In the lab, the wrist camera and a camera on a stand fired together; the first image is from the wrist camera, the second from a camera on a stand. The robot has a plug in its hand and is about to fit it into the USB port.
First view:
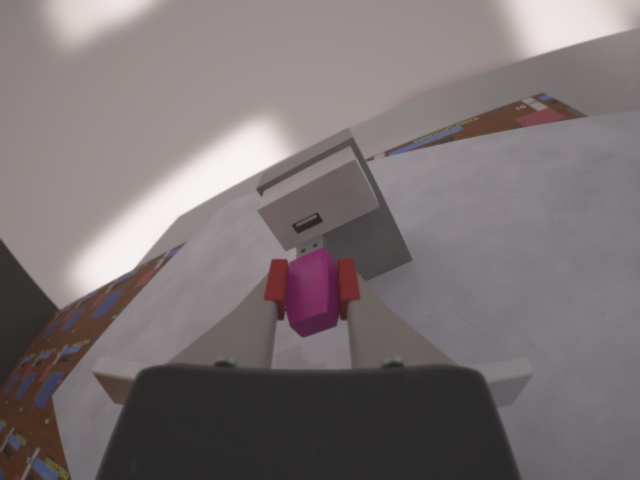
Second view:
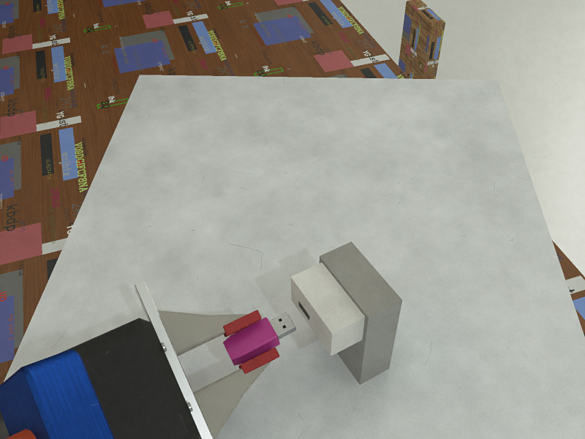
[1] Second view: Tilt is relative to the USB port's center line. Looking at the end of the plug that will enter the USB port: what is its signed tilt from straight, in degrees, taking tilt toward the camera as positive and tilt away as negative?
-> 7.8°

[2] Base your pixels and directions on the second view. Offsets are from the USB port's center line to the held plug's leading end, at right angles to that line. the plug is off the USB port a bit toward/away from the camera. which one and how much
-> away, 4.5 mm

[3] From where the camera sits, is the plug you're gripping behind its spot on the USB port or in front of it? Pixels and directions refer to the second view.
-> Behind

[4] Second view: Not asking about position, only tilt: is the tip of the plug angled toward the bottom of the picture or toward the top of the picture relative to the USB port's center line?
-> up

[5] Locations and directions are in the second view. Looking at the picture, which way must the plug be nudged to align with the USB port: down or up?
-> Up

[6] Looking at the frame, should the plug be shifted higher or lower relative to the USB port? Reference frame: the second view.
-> Higher

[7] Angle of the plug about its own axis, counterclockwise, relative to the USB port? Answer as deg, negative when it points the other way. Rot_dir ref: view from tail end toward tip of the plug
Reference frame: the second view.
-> 0.5

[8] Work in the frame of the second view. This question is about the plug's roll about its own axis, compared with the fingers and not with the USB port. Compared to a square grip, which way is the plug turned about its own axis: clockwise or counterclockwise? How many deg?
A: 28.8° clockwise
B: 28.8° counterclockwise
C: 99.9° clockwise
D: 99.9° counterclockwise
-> B
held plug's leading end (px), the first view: [311, 242]
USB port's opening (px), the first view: [307, 223]
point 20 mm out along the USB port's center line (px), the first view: [305, 248]
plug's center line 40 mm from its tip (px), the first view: [313, 321]
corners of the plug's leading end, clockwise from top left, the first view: [296, 245], [322, 233], [327, 240], [301, 252]
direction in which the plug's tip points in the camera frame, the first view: [-0.02, -0.63, 0.78]
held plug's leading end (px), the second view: [291, 320]
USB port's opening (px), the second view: [304, 310]
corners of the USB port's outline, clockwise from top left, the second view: [298, 300], [309, 315], [309, 320], [298, 305]
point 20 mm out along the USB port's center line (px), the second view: [274, 325]
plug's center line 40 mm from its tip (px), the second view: [230, 352]
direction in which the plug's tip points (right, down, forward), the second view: [0.88, -0.43, 0.20]
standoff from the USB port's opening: 8.5 mm
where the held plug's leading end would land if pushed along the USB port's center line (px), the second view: [303, 314]
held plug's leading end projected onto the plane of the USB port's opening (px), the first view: [312, 232]
